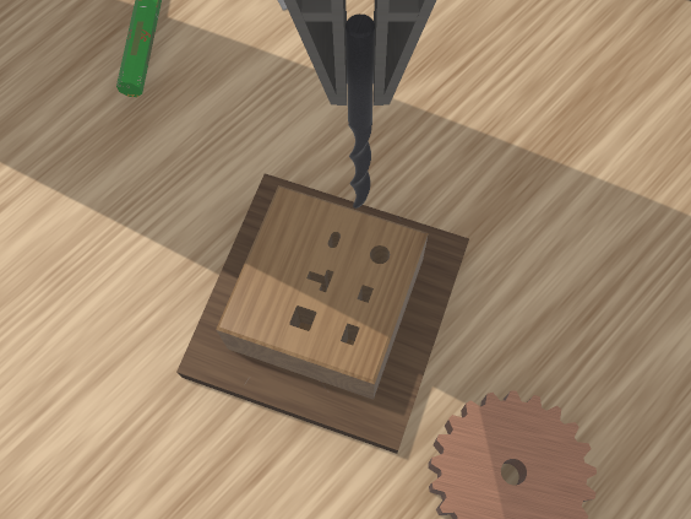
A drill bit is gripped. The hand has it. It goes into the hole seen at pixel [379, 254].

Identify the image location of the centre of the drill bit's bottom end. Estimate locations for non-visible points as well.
(360, 201)
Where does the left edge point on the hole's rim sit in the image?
(369, 254)
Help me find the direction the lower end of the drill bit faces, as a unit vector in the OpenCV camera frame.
[0.00, 0.31, 0.95]
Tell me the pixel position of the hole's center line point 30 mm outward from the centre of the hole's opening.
(382, 213)
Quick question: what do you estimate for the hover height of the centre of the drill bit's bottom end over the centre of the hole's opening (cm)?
4.16
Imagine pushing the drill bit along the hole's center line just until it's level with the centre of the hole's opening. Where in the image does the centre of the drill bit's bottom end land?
(360, 259)
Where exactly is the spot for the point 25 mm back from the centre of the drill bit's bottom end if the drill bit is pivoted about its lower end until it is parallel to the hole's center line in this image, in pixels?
(360, 153)
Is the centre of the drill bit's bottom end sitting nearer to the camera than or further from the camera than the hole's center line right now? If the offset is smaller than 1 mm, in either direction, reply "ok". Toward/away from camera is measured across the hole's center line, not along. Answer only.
nearer
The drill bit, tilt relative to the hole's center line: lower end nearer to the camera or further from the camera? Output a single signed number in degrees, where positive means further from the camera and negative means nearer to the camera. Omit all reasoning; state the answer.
0.0
